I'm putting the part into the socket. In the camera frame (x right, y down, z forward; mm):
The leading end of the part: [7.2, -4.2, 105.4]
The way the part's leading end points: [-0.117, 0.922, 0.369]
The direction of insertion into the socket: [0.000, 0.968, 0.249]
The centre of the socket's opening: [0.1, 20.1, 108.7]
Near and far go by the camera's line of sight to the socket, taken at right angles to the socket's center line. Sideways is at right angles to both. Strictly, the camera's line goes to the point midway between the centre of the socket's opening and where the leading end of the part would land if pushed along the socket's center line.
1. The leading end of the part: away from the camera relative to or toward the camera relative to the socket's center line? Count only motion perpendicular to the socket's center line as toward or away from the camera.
away

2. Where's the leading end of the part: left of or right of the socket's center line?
right

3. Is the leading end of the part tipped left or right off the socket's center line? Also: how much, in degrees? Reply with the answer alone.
7 deg left

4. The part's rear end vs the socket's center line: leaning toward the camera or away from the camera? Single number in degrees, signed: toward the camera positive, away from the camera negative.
7
